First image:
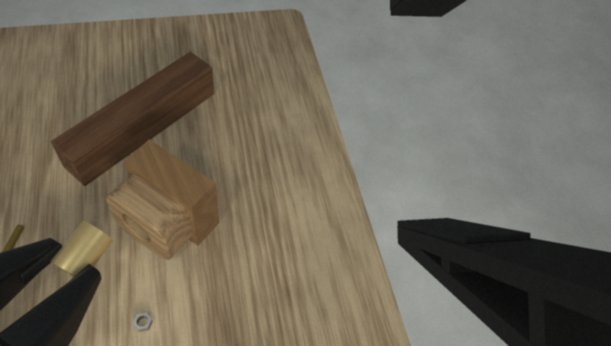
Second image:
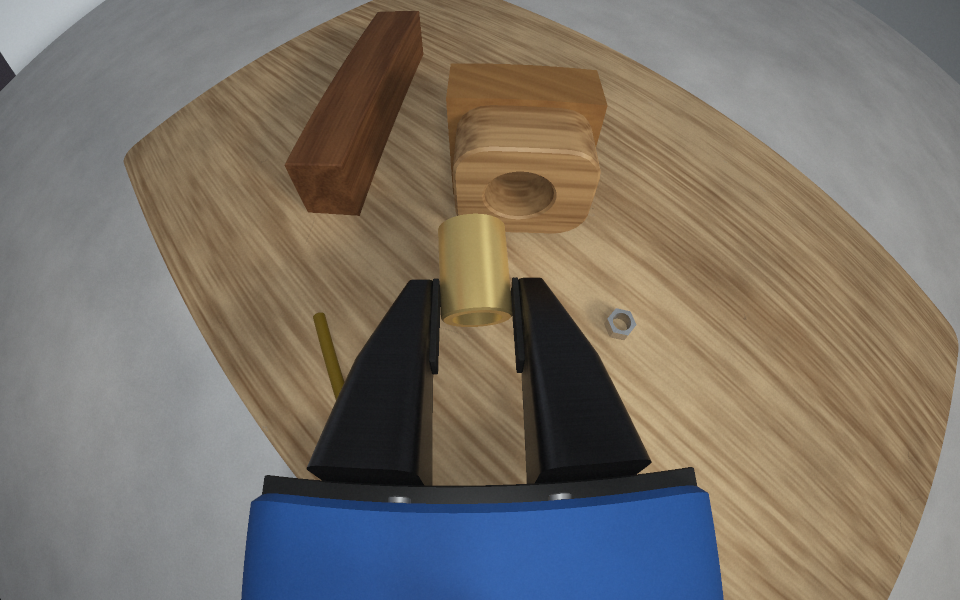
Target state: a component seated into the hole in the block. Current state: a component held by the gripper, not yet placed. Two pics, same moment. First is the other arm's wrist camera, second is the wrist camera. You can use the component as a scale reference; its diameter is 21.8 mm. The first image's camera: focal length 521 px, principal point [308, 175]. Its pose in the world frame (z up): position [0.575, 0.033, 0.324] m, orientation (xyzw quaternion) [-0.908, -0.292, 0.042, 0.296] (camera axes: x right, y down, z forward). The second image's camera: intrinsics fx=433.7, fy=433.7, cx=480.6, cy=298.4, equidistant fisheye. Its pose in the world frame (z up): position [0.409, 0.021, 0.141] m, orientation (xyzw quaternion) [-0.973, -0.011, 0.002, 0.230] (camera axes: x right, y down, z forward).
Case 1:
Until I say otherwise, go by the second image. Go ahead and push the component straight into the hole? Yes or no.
No. Swing the component's rear end 4.7° left and 10.0° towards the camera, pivoting on its leading end. Move the component 16.1 mm right and 1.5 mm away from the camera. Then push it straight in.
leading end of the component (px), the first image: [98, 231]
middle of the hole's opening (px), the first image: [135, 228]
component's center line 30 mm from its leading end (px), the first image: [65, 272]
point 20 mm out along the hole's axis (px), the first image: [111, 251]
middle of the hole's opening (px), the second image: [519, 197]
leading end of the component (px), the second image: [471, 229]
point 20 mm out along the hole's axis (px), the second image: [521, 244]
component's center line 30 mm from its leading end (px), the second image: [477, 318]
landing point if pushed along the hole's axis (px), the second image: [472, 193]
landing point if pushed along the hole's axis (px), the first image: [116, 214]
